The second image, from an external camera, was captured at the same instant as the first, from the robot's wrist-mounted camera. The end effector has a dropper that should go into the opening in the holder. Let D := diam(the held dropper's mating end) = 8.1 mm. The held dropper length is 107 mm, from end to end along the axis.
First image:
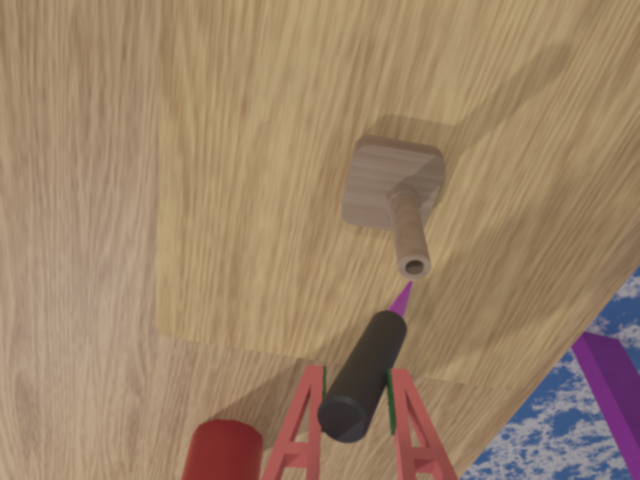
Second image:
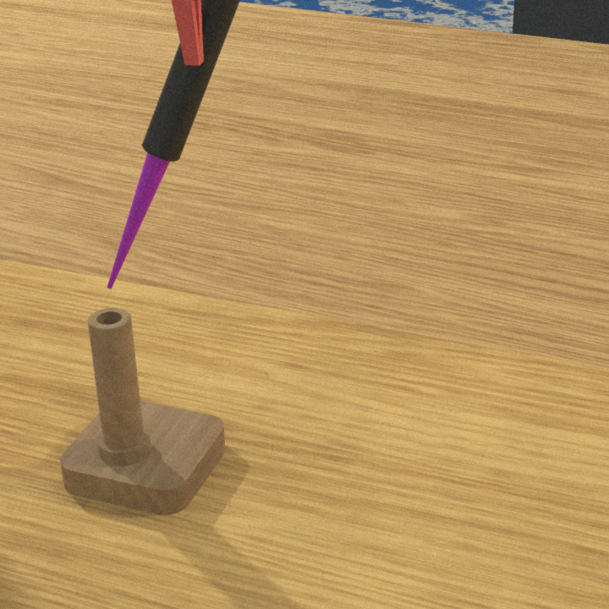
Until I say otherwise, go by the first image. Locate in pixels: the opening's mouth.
x=414, y=267
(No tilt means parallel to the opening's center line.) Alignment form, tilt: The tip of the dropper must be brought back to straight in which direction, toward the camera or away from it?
The tip must be brought back 25° toward the camera.
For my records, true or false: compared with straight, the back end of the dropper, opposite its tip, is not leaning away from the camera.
True
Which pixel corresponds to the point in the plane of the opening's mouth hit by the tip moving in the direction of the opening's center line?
x=408, y=267
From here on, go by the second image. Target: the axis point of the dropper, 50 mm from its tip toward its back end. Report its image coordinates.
x=160, y=151
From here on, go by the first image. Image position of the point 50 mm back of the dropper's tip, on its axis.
x=388, y=328
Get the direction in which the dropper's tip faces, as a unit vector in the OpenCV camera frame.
[0.32, -0.24, 0.92]
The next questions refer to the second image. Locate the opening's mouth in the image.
x=109, y=318
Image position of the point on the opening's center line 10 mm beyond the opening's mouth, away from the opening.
x=106, y=292
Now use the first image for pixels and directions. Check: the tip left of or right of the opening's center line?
Left
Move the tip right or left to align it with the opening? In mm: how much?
Right, 3 mm
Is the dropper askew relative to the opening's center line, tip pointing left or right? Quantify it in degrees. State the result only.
Right, 12 deg
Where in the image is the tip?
x=411, y=282
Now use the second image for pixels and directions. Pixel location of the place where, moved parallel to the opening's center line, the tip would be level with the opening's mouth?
x=112, y=314
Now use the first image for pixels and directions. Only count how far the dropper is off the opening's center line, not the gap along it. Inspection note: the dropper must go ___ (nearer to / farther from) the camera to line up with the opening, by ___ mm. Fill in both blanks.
Farther from, 1 mm
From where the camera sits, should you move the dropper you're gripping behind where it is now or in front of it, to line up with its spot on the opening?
Behind
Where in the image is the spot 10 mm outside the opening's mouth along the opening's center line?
x=417, y=282
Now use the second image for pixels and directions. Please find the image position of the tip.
x=109, y=287
